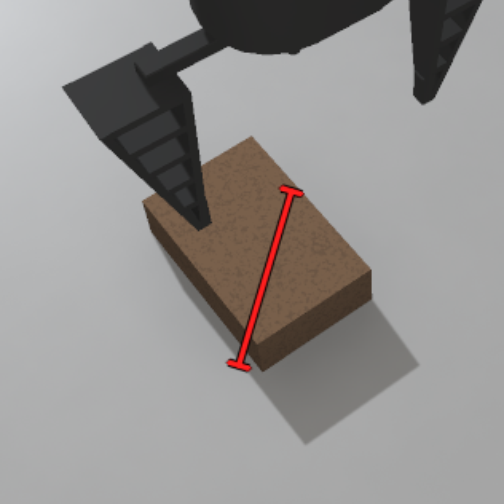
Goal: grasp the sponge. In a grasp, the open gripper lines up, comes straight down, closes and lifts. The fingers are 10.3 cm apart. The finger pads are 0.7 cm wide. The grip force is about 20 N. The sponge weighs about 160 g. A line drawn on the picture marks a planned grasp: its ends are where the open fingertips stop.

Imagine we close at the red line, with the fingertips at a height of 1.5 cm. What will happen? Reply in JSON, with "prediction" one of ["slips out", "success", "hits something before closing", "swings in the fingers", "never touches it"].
{"prediction": "hits something before closing"}
